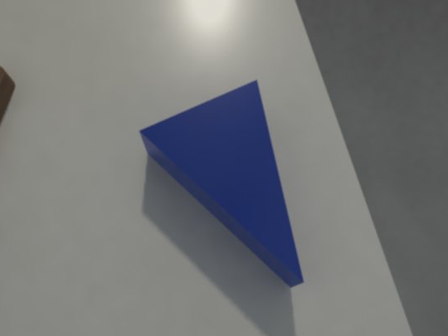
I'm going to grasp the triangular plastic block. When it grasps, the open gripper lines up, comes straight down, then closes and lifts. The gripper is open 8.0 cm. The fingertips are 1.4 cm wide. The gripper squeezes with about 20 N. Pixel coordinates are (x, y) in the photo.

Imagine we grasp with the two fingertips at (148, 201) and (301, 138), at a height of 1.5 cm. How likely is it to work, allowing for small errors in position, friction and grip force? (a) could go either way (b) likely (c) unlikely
b
